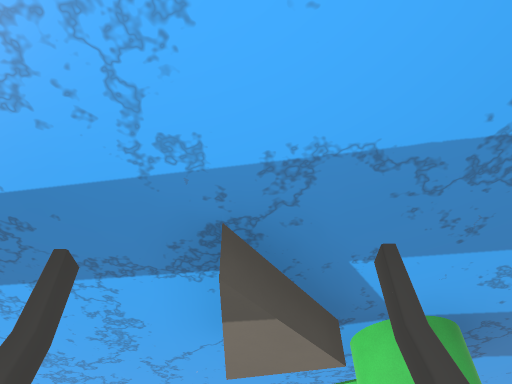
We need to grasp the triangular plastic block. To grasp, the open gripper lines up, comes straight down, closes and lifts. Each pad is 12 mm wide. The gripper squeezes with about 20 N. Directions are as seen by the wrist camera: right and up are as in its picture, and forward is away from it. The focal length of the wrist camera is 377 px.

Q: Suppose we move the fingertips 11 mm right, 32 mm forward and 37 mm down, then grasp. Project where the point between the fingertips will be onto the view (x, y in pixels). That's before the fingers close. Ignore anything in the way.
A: (258, 330)

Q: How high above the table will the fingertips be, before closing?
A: 30 mm

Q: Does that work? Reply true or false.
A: false

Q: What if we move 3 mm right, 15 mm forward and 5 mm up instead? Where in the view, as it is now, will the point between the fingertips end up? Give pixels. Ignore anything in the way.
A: (235, 237)

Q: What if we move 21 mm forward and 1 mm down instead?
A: (230, 248)
